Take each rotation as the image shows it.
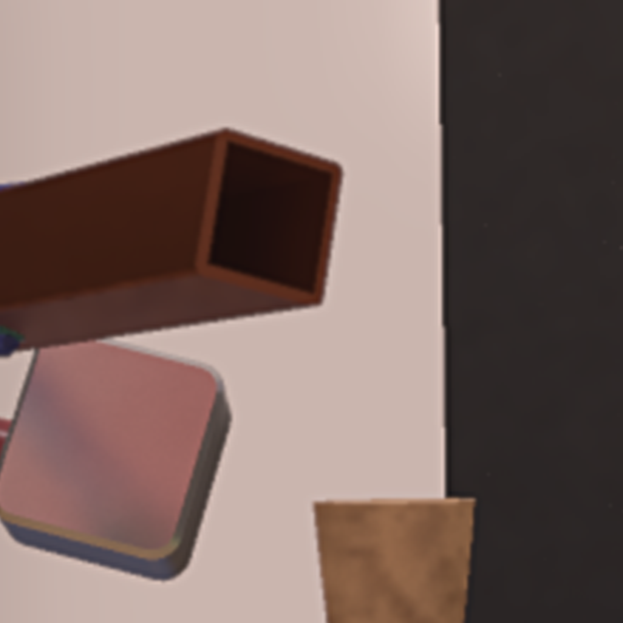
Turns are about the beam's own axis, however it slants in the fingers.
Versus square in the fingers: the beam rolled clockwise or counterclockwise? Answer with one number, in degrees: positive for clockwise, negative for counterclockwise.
-7

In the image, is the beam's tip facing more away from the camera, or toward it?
Toward
